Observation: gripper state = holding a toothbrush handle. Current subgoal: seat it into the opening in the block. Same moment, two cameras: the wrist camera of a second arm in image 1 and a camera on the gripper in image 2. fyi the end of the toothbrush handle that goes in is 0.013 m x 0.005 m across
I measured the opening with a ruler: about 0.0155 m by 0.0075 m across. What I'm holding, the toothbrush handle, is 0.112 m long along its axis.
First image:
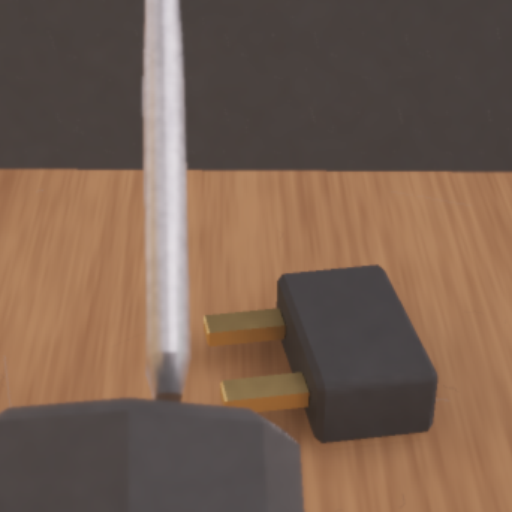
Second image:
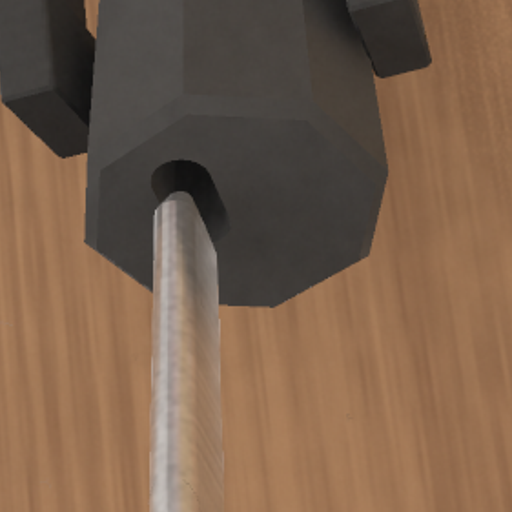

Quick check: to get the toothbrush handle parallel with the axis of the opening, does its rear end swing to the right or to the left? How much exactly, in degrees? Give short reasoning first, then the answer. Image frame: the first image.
Leading end at x=168, y=399
50 mm back along its center line: x=161, y=24
If it were straight, that would be at x=162, y=24
The difference has a component of 1.0 px to the left
At about 7.41 px/mm, that's 1.0 / 7.41 = 0.1 mm
Its rear end leans asin(0.1 / 50) = 0° that way
=> 0°

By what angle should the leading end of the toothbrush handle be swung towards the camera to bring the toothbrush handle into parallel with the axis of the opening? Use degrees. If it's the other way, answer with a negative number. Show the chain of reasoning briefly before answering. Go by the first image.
Leading end at x=168, y=399
50 mm back along its center line: x=161, y=24
If it were straight, that would be at x=162, y=24
The difference has a component of 0.1 px nearer to the camera
At about 3.71 px/mm, that's 0.1 / 3.71 = 0.0 mm
Its rear end leans asin(0.0 / 50) = 0° that way
=> 0

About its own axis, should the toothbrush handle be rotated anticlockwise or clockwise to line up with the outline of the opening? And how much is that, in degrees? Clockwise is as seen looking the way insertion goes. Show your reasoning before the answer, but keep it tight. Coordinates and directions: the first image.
Across its leading end, its midline runs from x=155, y=399 to x=181, y=399
Matched to the opening, that would run from x=155, y=399 to x=181, y=399
So it's rolled about 0°
=> 0°

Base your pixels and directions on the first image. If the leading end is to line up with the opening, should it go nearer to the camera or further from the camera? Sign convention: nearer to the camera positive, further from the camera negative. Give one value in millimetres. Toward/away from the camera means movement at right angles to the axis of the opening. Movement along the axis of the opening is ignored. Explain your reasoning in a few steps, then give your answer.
The first image: leading end at x=168, y=399, opening at x=165, y=423
The second image: leading end at x=186, y=213, opening at x=191, y=203
Let g be the gap along the axis, d the offset away from the first image's camera, and s the offset to the right in the first image
s ≈ 0.4 mm
In the first image it looks 2.7 mm out along the axis: 0.98 g - 0.18 d = 2.7
In the second image it looks 1.2 mm out along the axis: 0.71 g + 0.67 d + 0.19 s = 1.2
Solving: g = 2.6 mm, d = -1.0 mm
=> -1.0

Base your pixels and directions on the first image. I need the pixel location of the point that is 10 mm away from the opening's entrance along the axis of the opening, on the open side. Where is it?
x=164, y=337

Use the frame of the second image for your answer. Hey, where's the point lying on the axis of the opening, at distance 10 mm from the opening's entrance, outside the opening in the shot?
x=191, y=263

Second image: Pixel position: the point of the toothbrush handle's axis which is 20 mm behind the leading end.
x=186, y=342

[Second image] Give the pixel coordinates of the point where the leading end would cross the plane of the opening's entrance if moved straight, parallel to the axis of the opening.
x=186, y=198

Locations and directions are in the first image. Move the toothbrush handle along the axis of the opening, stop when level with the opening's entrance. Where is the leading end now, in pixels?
x=168, y=422

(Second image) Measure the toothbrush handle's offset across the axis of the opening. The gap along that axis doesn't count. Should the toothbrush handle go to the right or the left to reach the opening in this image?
The right
